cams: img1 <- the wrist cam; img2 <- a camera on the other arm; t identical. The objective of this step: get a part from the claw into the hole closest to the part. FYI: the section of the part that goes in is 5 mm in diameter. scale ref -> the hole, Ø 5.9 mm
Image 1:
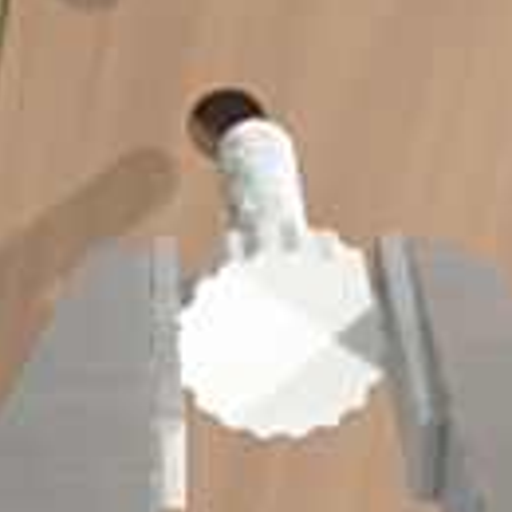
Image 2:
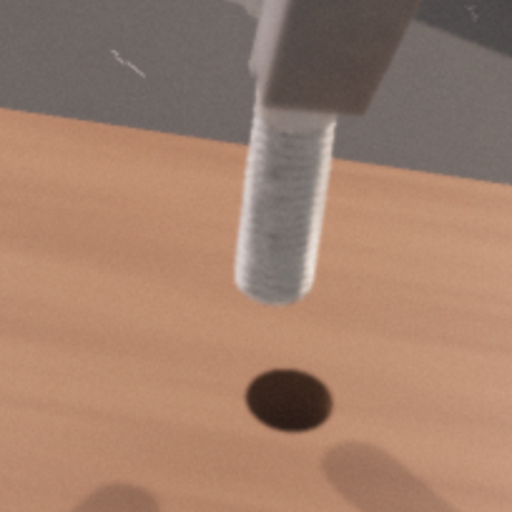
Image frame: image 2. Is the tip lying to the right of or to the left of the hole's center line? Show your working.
Tip at (272, 280), hole at (289, 400)
Gap along the axis ≈ 9.4 mm
Pushed straight in, it lands at (258, 383)
Its miss has a component of 32.8 px to the left
Scale that way ≈ 15.11 px/mm
Offset = 32.8 / 15.11 = 2.2 mm
=> Left
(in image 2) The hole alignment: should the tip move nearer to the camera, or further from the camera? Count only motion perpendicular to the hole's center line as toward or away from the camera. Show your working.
Image 2: tip at (272, 280), hole at (289, 400)
Image 1: tip at (255, 152), hole at (227, 125)
Let g be the gap along the axis, d the offset away from image 2's camera, and s the offset to the right in image 2
s ≈ -2.2 mm
In image 2 it looks 7.3 mm out along the axis: 0.7 g + 0.72 d + 0.01 s = 7.3
In image 1 it looks 1.7 mm across the axis (right is positive): 0.95 d - 0.31 s = 1.7
Solving: g = 9.4 mm, d = 1.1 mm
=> Nearer
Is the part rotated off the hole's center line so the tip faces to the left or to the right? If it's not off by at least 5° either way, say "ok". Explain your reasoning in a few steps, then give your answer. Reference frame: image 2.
Tip at (272, 280)
10 mm back along its center line: (289, 160)
If it were straight, that would be at (289, 159)
The difference has a component of 0.6 px to the left
At about 16.68 px/mm, that's 0.6 / 16.68 = 0.0 mm
Its rear end leans asin(0.0 / 10) = 0° that way
=> ok
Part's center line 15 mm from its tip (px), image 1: (268, 246)
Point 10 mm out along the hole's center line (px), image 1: (234, 181)
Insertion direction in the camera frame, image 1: [-0.01, -0.42, 0.91]
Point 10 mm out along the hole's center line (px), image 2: (306, 290)
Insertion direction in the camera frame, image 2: [-0.04, 0.75, 0.66]
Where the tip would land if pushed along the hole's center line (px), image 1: (247, 100)
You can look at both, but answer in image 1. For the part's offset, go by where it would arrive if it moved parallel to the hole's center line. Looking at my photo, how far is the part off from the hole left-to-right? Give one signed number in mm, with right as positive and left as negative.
+1.7 mm
